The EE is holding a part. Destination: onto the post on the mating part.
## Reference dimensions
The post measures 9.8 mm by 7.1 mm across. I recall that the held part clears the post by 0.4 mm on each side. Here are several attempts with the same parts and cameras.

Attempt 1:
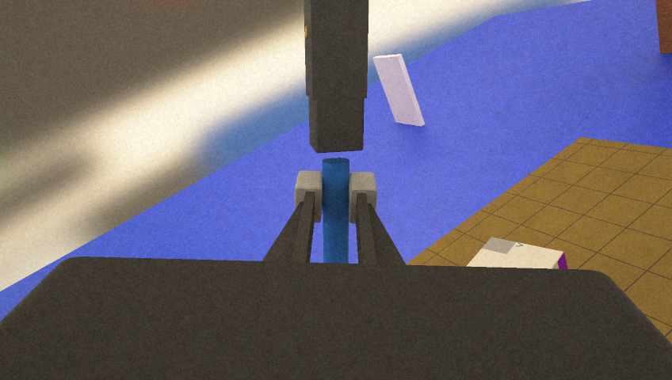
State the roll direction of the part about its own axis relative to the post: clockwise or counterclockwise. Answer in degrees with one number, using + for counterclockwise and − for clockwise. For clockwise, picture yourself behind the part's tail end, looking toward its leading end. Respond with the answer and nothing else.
0
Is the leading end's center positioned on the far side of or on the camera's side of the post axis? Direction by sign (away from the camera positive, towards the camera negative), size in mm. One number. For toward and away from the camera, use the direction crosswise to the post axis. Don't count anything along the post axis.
0.0
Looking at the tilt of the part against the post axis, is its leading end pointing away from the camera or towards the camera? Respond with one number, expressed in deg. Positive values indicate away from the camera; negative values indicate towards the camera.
0

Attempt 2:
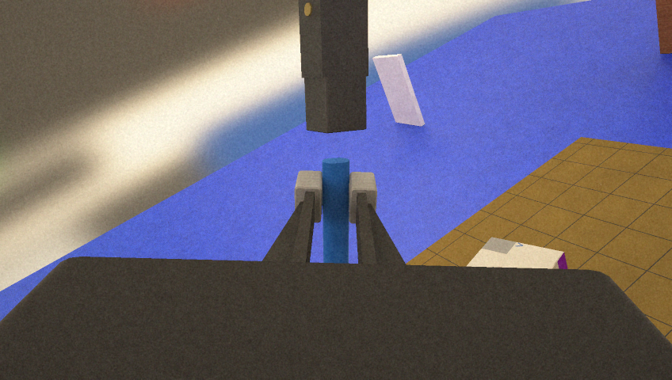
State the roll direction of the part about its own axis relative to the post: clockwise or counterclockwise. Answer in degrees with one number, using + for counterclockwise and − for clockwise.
21
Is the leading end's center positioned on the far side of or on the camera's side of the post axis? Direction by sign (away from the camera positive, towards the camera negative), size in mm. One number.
-1.4
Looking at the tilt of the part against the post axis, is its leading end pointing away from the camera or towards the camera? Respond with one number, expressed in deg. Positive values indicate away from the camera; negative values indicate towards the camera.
-5

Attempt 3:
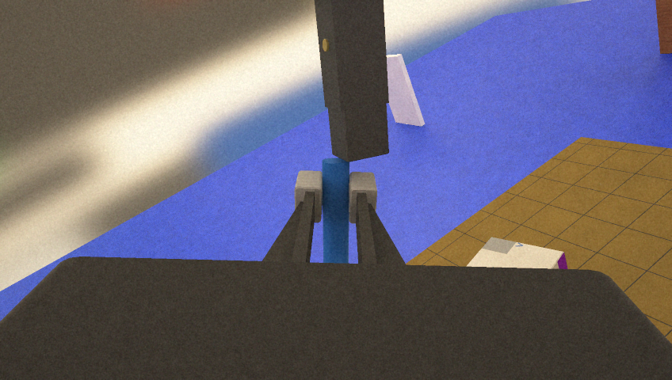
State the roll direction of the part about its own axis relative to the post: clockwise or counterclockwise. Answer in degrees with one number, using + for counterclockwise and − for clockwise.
11
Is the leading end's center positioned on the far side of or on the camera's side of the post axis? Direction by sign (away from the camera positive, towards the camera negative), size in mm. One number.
2.5
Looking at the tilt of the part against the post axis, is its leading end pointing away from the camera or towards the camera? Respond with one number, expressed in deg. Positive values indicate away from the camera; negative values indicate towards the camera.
0

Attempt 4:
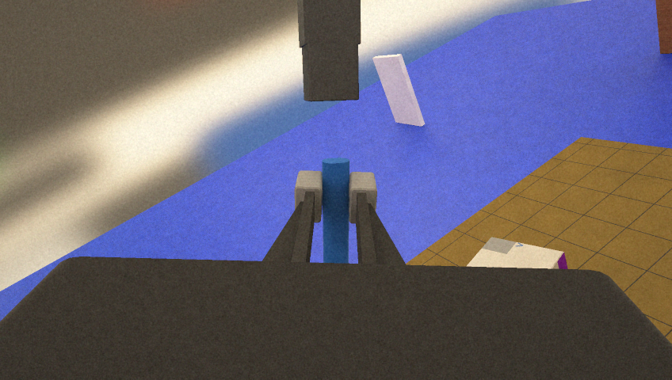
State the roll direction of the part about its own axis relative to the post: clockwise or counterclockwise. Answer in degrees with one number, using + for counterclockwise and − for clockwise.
-1
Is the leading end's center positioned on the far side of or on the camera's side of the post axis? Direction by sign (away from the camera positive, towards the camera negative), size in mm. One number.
-0.3
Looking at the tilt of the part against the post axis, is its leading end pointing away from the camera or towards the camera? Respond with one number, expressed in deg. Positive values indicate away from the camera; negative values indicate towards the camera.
-6

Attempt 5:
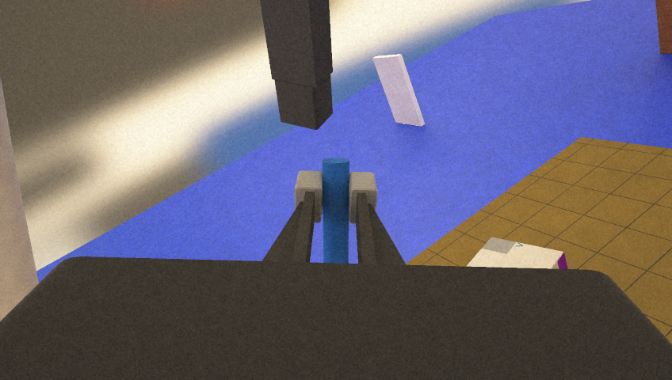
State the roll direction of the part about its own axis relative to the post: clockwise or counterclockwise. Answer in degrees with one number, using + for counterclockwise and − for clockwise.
-40
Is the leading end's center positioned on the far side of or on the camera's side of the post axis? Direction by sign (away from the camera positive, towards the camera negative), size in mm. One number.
20.5
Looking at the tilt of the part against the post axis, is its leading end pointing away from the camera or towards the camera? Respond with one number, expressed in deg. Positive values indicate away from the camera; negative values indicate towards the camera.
21
